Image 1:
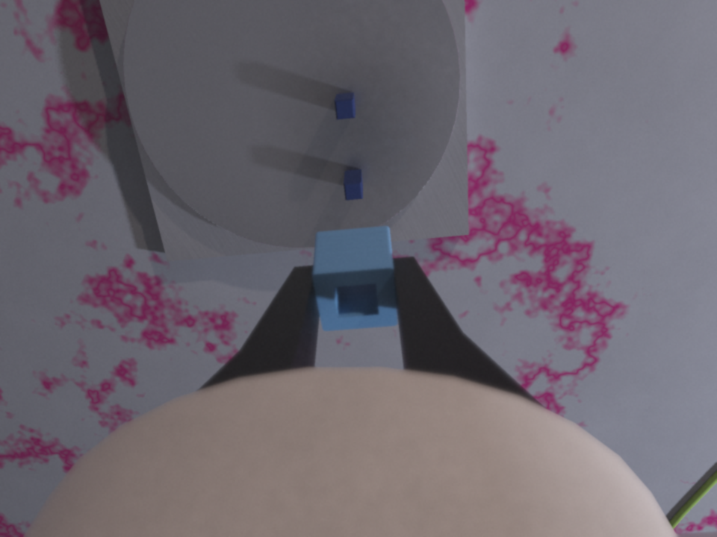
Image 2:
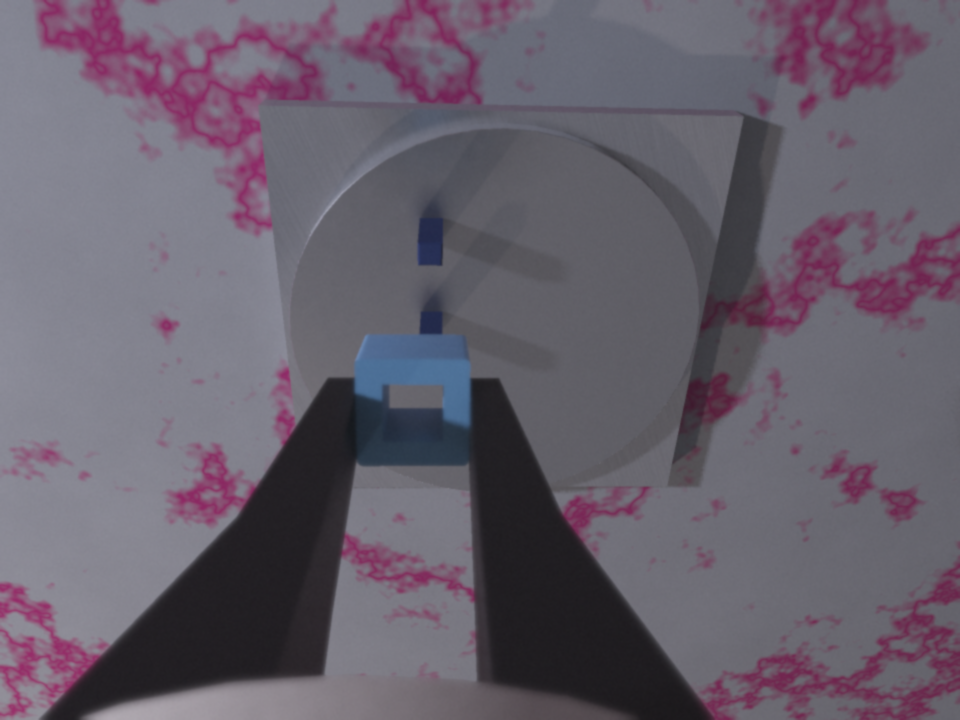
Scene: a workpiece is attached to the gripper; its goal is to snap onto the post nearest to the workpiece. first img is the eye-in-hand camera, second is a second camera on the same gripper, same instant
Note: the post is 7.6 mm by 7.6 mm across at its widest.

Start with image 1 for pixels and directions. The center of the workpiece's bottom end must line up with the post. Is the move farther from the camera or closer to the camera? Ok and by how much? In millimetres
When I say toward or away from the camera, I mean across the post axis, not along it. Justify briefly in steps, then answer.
Image 1: leading end at [355, 257], post at [353, 191]
Image 2: leading end at [416, 382], post at [430, 254]
Let g be the gap along the axis, d the offset away from image 1's camera, and s the offset to the right in image 1
s ≈ 1.7 mm
In image 1 it looks 19.9 mm out along the axis: 0.28 g + 0.96 d - 0.01 s = 19.9
In image 2 it looks 27.7 mm out along the axis: 0.38 g - 0.92 d - 0.08 s = 27.7
Solving: g = 72.4 mm, d = -0.4 mm
Answer: 0.4 mm farther

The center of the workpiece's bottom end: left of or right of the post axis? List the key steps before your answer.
Leading end at [355, 257], post at [353, 191]
Gap along the axis ≈ 71.8 mm
Pushed straight on, it lands at [357, 190]
Its miss has a component of 3.9 px right
Scale that way ≈ 2.35 px/mm
Offset = 3.9 / 2.35 = 1.7 mm
Answer: Right

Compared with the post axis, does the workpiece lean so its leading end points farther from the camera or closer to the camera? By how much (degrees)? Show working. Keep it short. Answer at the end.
If it were straight, the workpiece would be seen about 23° from end-on
It's seen about 38° from end-on
Its tail end leans 38 - 23 = 15° farther from the camera, so its leading end points closer to the camera
Answer: 15° closer
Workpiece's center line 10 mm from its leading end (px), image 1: [356, 278]
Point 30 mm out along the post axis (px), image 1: [352, 214]
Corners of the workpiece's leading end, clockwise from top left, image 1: [315, 231], [389, 225], [393, 281], [325, 286]
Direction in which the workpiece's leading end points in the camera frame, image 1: [-0.01, -0.62, 0.78]
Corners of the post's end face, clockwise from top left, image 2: [419, 244], [440, 245], [440, 264], [419, 264]
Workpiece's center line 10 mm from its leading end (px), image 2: [414, 397]
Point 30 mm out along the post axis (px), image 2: [428, 298]
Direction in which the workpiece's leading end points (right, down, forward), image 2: [-0.05, -0.26, 0.96]
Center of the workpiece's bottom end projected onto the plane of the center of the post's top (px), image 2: [424, 255]
